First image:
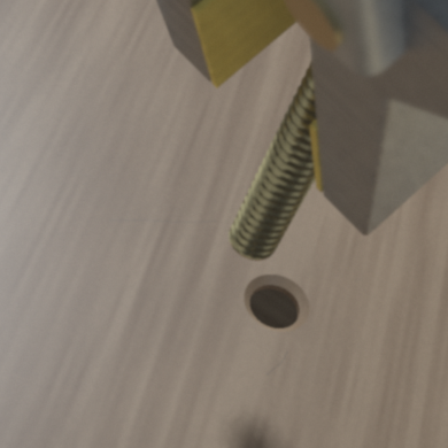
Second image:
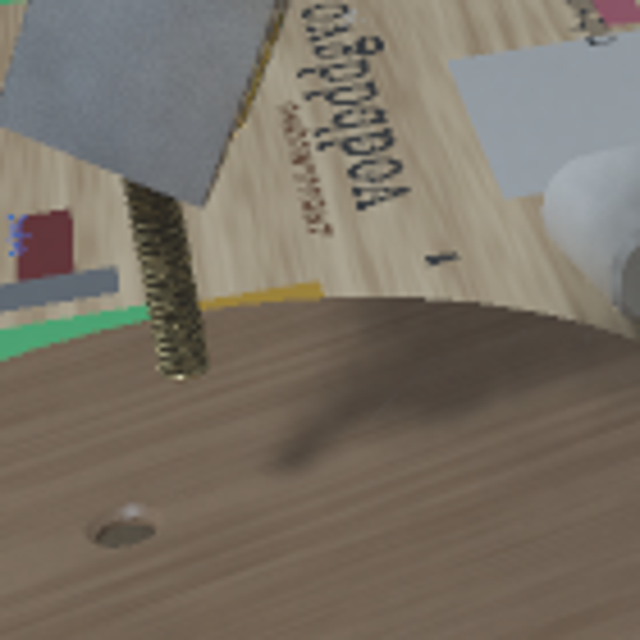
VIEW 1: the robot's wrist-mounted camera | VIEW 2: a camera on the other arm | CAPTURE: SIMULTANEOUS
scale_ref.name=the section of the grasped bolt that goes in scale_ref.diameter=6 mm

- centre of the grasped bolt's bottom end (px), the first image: (252, 240)
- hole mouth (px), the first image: (277, 302)
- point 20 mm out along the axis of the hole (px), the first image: (323, 213)
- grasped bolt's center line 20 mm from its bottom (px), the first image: (308, 131)
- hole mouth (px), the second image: (124, 526)
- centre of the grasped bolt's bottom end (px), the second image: (185, 370)
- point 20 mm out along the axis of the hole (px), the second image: (90, 376)
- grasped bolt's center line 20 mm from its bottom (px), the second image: (154, 204)
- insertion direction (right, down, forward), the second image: [0.09, 0.84, 0.54]
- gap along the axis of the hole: 21.0 mm
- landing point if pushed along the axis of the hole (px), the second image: (217, 529)
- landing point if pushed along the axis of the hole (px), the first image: (208, 335)
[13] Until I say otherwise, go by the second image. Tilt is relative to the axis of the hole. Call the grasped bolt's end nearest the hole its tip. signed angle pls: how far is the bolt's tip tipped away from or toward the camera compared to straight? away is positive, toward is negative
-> -1.9°
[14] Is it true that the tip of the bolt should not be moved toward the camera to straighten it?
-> Yes
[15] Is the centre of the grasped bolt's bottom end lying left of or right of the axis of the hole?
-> right
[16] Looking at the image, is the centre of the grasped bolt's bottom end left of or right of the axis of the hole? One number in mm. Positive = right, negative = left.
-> 10.4
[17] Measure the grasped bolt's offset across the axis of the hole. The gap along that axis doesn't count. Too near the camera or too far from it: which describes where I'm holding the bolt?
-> Too near the camera.
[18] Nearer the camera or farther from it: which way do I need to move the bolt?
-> Farther from it.
